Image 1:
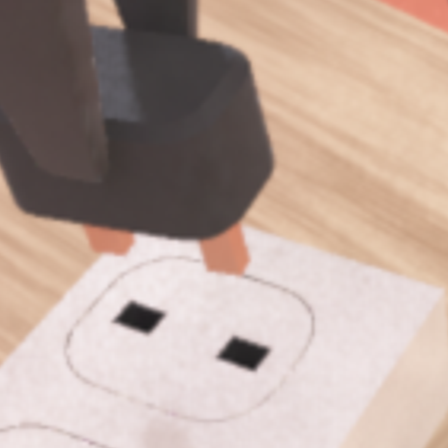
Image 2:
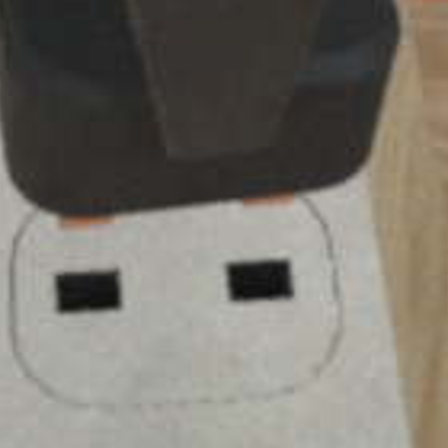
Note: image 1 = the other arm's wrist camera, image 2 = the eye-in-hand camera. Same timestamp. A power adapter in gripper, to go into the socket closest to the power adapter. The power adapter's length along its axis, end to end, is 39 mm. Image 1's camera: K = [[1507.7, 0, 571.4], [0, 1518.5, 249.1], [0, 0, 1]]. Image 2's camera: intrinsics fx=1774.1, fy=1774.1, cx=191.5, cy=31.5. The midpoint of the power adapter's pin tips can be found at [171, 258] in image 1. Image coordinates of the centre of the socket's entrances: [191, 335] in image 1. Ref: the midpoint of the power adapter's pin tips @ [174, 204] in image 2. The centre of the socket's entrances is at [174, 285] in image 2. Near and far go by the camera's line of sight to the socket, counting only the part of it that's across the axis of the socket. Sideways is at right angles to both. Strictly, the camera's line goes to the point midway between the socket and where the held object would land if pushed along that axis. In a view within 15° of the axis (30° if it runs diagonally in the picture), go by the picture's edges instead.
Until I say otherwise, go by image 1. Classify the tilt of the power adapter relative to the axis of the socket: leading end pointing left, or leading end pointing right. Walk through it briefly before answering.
Leading end at [171, 258]
30 mm back along its center line: [124, 118]
If it were straight, that would be at [136, 121]
The difference has a component of 10.4 px left
At about 6.59 px/mm, that's 10.4 / 6.59 = 1.6 mm
Its upper end leans asin(1.6 / 30) = 3° that way, so its leading end points right
Answer: Right

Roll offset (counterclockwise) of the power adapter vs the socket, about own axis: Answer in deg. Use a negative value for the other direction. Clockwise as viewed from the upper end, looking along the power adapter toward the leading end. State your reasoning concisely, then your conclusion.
Across its leading end, its midline runs from [99, 245] to [246, 270]
Matched to the socket, that would run from [104, 239] to [241, 277]
So it's rolled about 7° counterclockwise
Answer: 7

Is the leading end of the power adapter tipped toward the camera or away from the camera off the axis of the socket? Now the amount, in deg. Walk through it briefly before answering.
If it were straight, the power adapter would be seen about 47° from end-on
It's seen about 50° from end-on
Its upper end leans 50 - 47 = 3° away from the camera, so its leading end points toward the camera
Answer: Toward, 3°

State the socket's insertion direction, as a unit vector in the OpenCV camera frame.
[0.00, 0.71, 0.70]

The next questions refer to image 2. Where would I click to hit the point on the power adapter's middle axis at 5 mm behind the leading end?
[176, 180]

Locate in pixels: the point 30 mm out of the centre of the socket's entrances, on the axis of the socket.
[172, 147]

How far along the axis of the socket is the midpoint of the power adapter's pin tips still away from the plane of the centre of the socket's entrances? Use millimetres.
19.0 mm

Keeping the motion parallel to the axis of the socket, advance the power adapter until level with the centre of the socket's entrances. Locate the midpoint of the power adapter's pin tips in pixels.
[175, 288]

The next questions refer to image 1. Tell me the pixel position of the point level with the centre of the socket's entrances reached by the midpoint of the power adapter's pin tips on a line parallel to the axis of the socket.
[191, 333]
